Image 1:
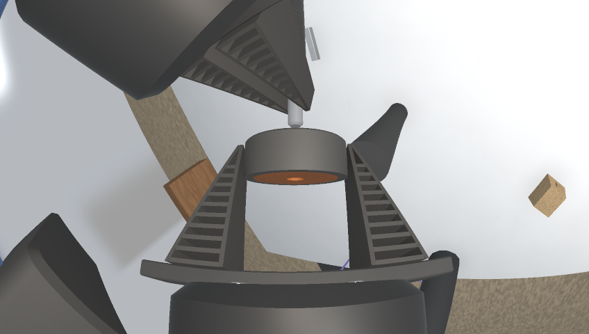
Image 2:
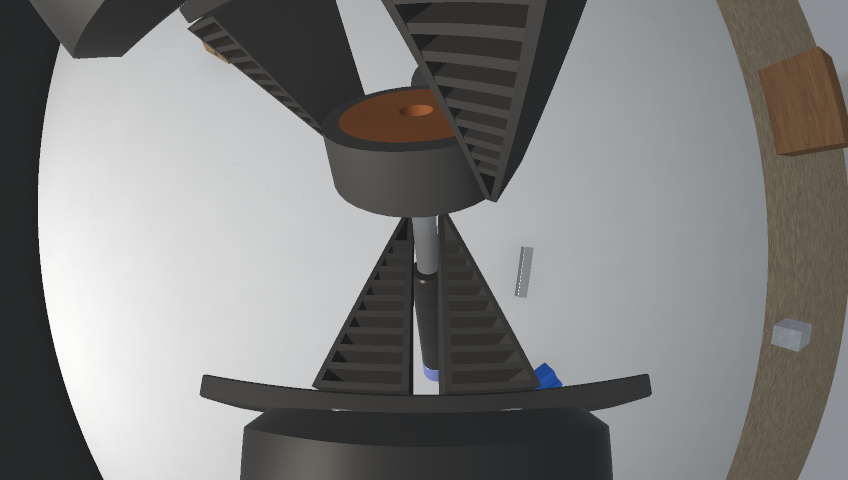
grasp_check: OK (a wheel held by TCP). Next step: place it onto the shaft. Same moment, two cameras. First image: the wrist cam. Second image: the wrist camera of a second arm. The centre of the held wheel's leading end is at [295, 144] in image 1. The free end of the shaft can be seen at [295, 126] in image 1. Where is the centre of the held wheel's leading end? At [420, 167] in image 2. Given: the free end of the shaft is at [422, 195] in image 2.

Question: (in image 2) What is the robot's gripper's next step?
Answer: It's lined up and straight, so slide it straight on.
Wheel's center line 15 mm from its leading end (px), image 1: [295, 177]
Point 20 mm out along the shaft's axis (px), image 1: [295, 169]
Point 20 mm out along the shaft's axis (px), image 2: [416, 126]
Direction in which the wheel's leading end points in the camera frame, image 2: [0.06, 0.76, 0.65]
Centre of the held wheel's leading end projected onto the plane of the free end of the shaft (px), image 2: [422, 195]
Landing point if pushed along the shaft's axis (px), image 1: [295, 126]

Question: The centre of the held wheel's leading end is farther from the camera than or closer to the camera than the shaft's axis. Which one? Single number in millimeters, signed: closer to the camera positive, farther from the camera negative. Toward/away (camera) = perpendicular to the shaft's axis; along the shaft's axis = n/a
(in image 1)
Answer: -0.3
